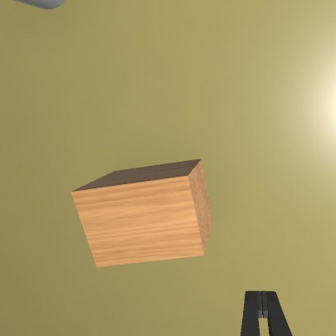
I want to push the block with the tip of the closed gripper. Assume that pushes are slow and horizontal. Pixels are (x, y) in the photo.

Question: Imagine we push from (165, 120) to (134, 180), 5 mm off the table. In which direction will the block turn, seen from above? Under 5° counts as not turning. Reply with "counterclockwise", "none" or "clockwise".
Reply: counterclockwise

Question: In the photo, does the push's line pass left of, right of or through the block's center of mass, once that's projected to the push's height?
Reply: Left of it

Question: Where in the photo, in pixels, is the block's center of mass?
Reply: (153, 208)

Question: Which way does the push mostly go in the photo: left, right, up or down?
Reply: down
